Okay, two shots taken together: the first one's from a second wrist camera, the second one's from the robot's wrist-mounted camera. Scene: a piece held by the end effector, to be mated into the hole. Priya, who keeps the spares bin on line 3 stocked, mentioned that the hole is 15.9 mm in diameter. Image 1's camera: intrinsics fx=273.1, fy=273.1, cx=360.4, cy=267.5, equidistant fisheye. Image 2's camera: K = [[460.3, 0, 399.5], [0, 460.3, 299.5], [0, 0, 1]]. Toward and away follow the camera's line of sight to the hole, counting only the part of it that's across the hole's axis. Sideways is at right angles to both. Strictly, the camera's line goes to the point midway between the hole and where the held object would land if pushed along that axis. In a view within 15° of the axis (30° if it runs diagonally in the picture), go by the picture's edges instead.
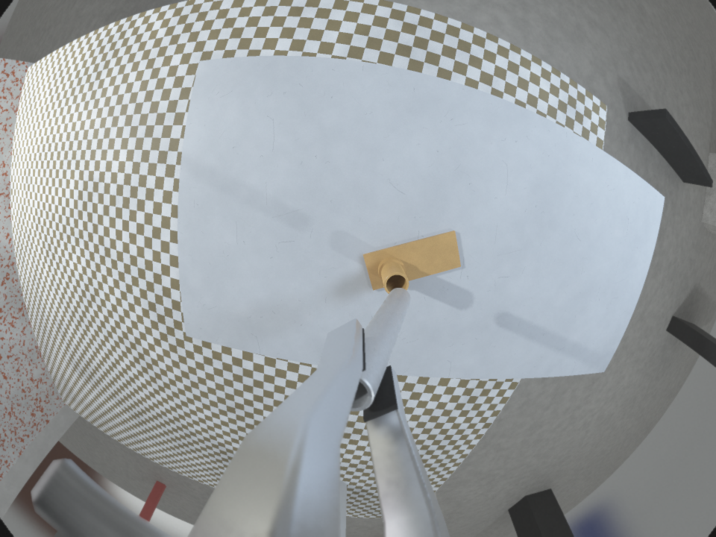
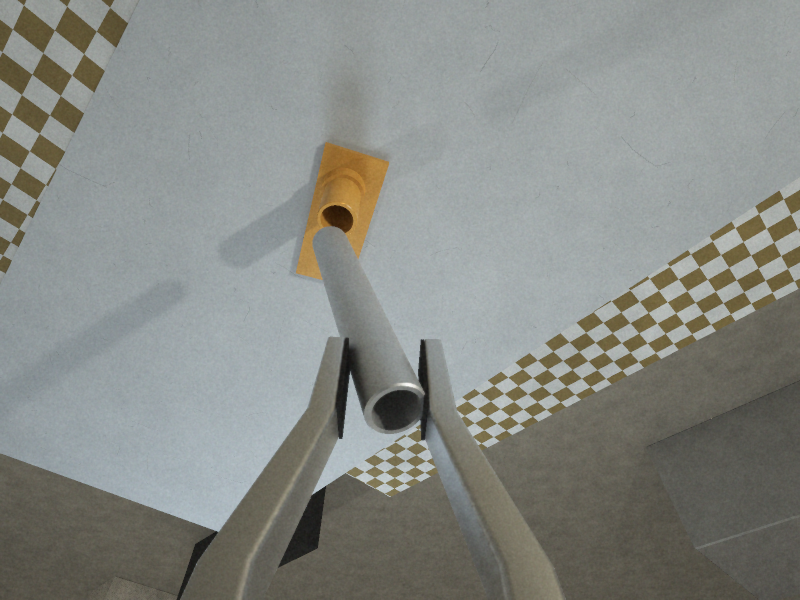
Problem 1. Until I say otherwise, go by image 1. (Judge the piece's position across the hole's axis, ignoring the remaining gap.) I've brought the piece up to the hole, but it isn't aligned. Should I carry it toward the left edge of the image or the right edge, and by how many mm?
The right edge, 1.4 mm
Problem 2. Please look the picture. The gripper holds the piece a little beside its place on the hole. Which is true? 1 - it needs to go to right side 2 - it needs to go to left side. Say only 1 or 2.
1
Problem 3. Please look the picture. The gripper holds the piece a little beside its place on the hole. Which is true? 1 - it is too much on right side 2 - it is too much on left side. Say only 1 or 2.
2
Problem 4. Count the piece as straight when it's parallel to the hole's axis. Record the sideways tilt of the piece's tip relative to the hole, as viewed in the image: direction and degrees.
Right, 12°
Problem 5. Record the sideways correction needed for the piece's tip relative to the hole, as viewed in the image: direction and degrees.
Left, 12°
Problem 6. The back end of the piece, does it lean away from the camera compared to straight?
No
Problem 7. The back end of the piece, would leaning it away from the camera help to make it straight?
Yes
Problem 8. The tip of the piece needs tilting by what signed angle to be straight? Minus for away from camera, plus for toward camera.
+13°
